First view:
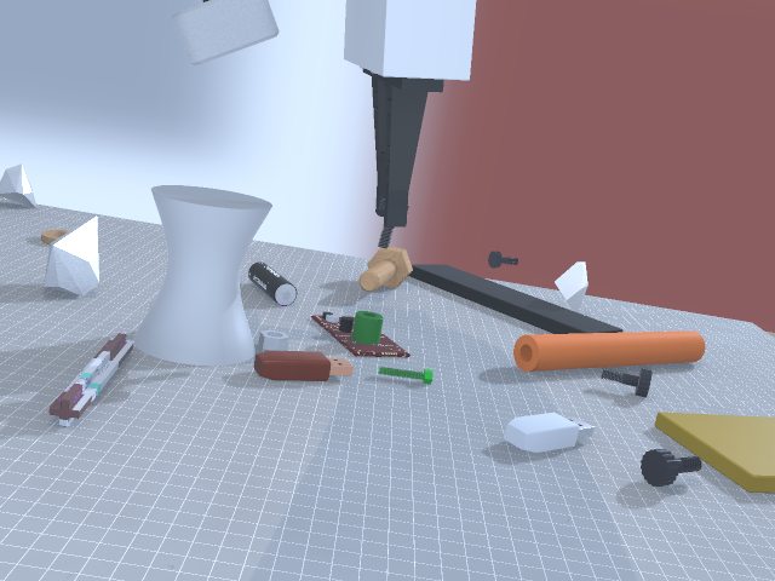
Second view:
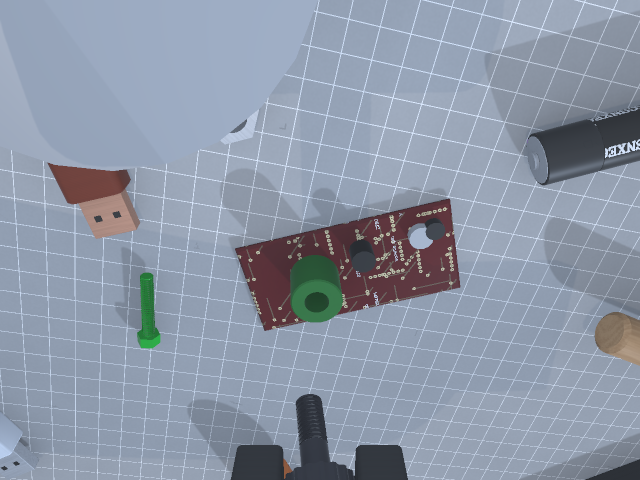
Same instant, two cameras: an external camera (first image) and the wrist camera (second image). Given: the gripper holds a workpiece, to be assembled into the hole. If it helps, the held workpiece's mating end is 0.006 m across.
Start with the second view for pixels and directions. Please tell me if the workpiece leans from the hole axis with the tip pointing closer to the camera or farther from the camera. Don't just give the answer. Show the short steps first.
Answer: Tip at (308, 401)
10 mm back along its center line: (313, 442)
If it were straight, that would be at (310, 438)
The difference has a component of 4.3 px farther from the camera
At about 3.41 px/mm, that's 4.3 / 3.41 = 1.3 mm
Its tail end leans asin(1.3 / 10) = 7° that way, so its tip points closer to the camera
Answer: closer
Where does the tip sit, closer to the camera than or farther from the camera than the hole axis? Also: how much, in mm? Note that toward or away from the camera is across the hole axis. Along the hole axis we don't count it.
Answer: 0.0 mm
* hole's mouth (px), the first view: (369, 314)
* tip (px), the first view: (382, 247)
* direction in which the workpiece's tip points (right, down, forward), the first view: [-0.27, 0.95, 0.14]
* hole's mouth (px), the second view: (316, 302)
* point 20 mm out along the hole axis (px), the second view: (320, 348)
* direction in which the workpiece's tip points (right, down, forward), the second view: [-0.11, -0.58, 0.80]
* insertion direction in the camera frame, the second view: [-0.06, -0.48, 0.87]
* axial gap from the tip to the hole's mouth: 37.3 mm
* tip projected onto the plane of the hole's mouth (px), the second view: (303, 303)
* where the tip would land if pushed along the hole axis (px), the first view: (371, 316)
